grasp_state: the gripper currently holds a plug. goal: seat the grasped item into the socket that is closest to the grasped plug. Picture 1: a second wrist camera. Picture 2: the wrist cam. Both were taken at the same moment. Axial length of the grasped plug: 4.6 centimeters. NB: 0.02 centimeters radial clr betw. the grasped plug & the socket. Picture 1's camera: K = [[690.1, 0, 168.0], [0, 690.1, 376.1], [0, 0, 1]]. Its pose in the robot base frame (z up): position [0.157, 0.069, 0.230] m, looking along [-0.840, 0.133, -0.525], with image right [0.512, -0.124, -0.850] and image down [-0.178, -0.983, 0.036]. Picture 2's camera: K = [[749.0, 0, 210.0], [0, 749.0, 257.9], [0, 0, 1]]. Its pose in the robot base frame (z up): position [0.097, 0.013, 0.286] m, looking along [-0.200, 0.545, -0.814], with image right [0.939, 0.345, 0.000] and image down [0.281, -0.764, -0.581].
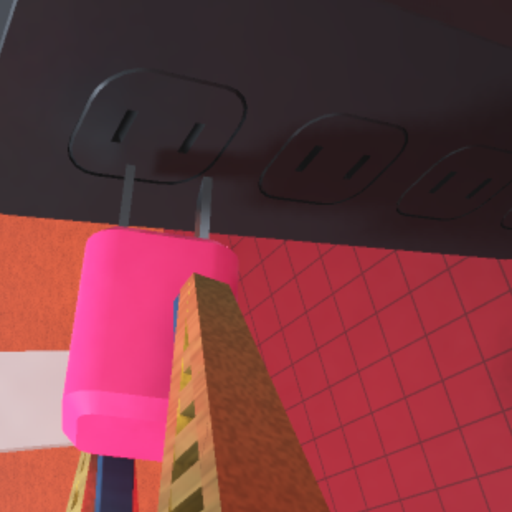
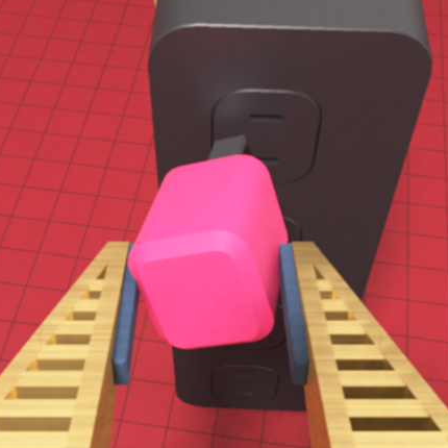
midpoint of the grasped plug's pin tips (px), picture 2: [239, 166]
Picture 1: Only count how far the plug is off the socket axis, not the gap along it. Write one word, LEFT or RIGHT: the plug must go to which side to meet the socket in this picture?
RIGHT
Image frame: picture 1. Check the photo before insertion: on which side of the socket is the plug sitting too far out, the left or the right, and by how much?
The left, 1.3 mm
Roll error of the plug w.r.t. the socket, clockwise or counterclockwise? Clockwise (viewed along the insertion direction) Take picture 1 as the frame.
counterclockwise
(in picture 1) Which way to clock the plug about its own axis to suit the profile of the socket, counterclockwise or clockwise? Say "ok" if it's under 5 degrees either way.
clockwise
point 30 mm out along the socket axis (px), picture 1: [213, 287]
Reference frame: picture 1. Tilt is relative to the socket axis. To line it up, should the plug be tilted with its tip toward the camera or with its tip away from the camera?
Tilt it 7° with its tip toward the camera.
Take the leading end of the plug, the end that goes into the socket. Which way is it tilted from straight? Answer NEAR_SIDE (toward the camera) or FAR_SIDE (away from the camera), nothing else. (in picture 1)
FAR_SIDE
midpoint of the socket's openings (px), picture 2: [264, 140]
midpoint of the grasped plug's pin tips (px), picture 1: [167, 182]
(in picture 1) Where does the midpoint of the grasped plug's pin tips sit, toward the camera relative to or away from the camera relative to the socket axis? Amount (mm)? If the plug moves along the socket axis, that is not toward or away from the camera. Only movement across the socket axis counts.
away, 5.5 mm
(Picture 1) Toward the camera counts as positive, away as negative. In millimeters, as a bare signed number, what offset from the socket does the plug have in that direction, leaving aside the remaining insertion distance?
-5.5
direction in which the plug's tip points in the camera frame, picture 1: [0.07, -0.90, 0.42]
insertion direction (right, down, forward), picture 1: [-0.27, -0.89, 0.38]
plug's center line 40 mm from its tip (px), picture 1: [146, 401]
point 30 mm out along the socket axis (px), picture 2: [263, 254]
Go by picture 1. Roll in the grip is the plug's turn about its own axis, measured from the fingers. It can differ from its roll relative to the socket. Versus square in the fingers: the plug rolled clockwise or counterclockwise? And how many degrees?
counterclockwise, 18 degrees
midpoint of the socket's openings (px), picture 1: [158, 132]
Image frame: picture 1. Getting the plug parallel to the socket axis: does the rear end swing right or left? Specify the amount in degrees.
right, 19 degrees
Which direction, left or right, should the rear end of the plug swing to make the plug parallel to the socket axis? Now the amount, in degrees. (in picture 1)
right, 19 degrees
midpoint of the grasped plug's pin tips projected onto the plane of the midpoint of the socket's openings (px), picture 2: [240, 147]
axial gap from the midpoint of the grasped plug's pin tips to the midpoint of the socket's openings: 5.5 mm
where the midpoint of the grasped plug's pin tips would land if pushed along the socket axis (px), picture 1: [158, 156]
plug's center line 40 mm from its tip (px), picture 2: [205, 279]
